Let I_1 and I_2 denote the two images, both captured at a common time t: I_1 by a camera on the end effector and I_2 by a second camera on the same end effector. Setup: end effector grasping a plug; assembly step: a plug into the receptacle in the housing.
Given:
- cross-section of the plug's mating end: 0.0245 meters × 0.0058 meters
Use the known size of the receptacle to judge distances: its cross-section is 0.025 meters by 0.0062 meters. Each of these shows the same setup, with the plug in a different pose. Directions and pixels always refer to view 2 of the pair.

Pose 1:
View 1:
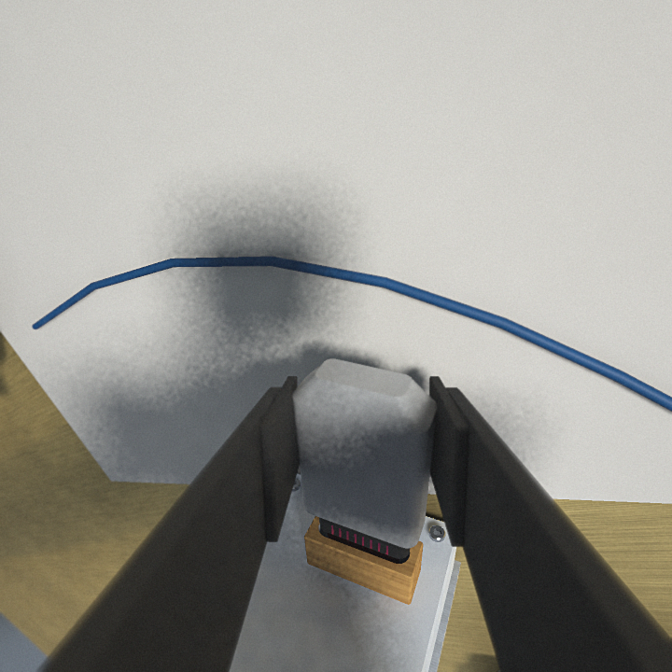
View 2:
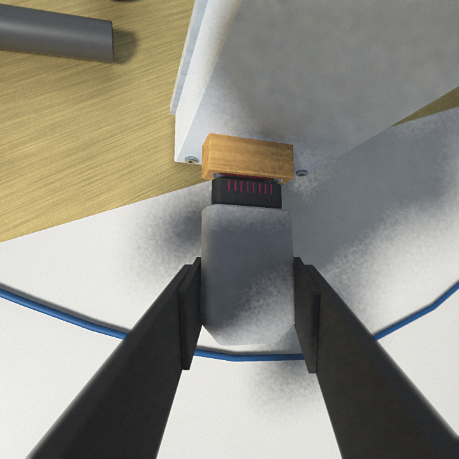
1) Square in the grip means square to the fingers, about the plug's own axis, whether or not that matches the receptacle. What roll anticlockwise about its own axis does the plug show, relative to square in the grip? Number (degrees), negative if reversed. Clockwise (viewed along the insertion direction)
-21.1
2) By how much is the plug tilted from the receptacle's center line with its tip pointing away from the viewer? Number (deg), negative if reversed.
-0.3
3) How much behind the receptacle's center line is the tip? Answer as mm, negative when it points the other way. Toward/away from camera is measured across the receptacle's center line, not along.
-0.1
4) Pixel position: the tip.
x=247, y=183
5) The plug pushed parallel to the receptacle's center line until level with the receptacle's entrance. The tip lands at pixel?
x=247, y=178

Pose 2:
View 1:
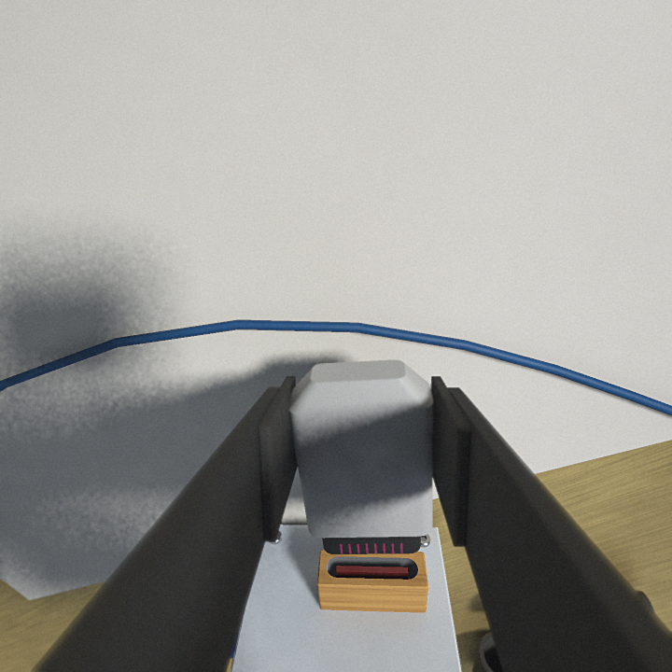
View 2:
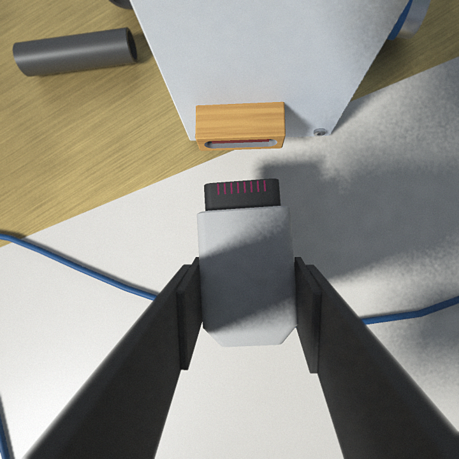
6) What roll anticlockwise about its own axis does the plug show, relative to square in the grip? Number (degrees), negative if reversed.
-0.1
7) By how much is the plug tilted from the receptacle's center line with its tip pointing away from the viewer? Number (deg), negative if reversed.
-4.0
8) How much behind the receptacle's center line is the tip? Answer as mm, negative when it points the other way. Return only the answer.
-3.3
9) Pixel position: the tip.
x=241, y=182
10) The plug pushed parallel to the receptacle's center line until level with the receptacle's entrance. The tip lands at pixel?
x=240, y=139

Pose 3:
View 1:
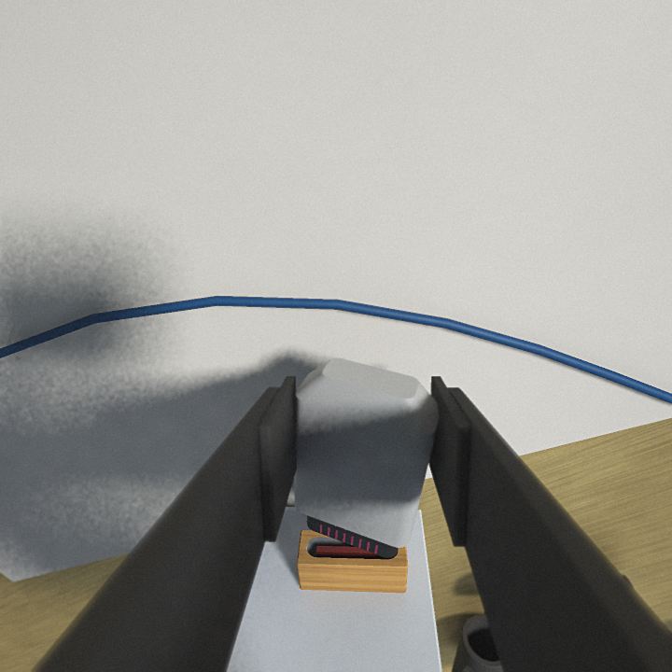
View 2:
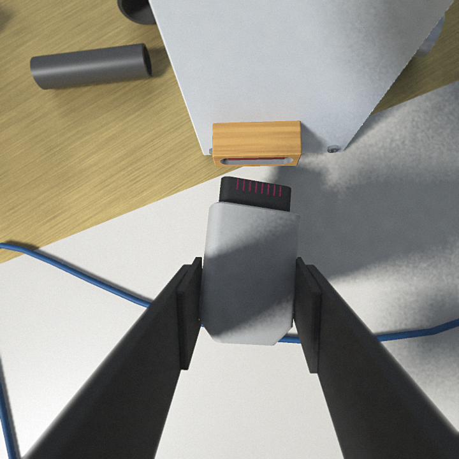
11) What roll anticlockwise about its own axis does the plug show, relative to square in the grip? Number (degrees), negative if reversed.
-17.5
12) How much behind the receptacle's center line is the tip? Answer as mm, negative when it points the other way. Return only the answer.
-2.2
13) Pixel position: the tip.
x=256, y=183
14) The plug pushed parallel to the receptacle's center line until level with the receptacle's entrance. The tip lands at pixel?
x=256, y=158

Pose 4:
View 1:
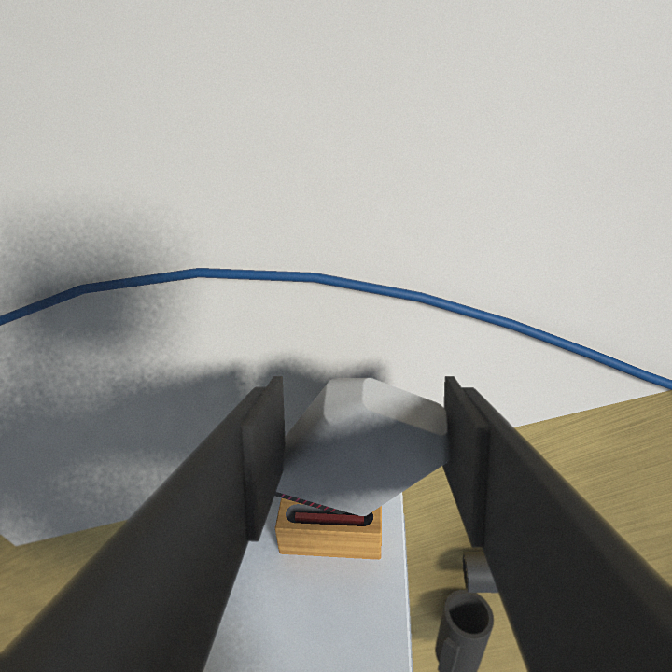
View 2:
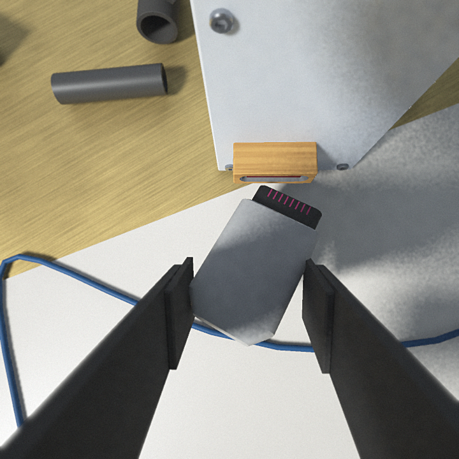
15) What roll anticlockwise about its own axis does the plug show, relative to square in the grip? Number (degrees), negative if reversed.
-4.1
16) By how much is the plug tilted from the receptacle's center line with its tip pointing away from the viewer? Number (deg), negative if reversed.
19.6
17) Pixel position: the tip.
x=290, y=200
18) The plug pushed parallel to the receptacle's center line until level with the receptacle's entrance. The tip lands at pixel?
x=289, y=178

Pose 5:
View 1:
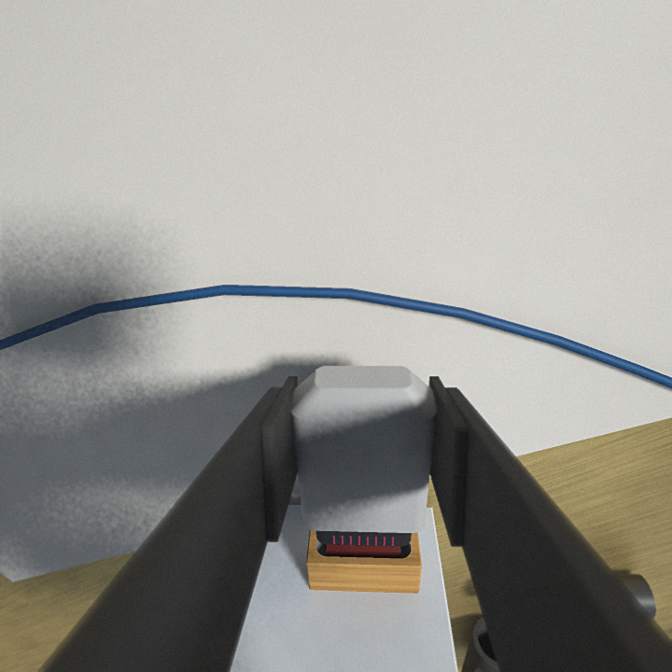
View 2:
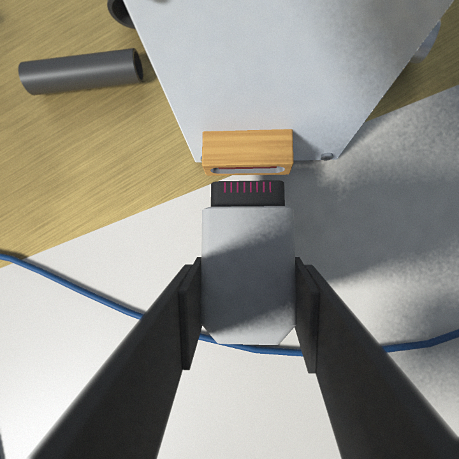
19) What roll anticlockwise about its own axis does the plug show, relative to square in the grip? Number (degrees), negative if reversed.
0.0
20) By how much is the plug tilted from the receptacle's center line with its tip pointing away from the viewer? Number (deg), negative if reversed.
0.0
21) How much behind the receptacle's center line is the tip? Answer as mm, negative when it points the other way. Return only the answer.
0.0
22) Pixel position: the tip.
x=247, y=183
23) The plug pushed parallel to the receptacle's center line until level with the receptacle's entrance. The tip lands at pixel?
x=247, y=170

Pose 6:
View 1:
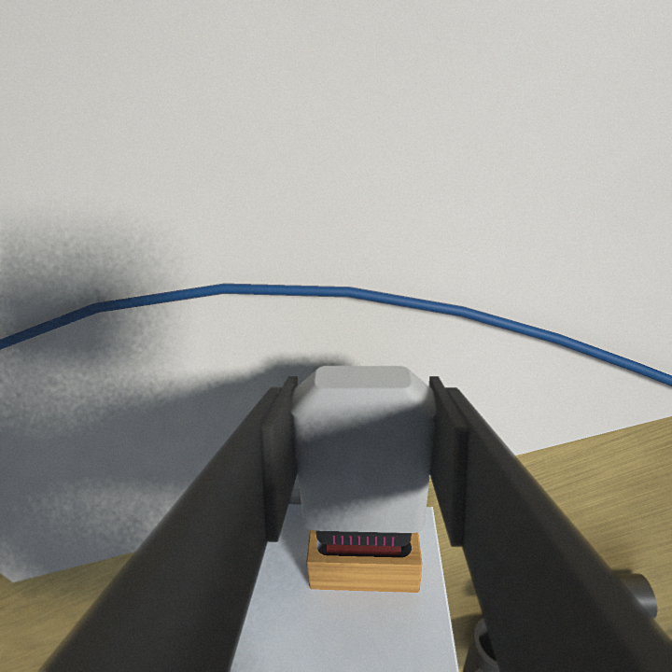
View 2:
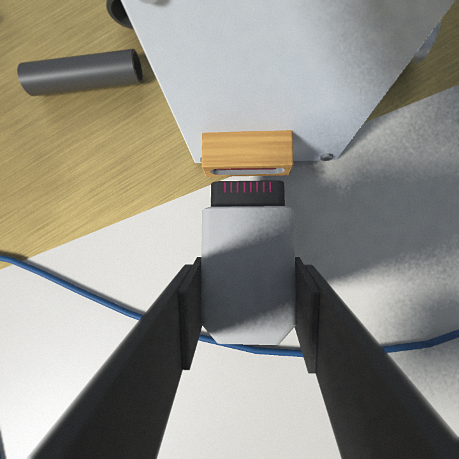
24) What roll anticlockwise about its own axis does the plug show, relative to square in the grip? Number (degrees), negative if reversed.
0.0
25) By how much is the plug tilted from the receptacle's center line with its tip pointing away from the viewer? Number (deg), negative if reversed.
0.2
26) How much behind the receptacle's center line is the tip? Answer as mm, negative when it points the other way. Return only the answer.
0.0
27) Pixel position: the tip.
x=247, y=183
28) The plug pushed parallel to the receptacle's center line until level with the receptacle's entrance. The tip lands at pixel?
x=247, y=171
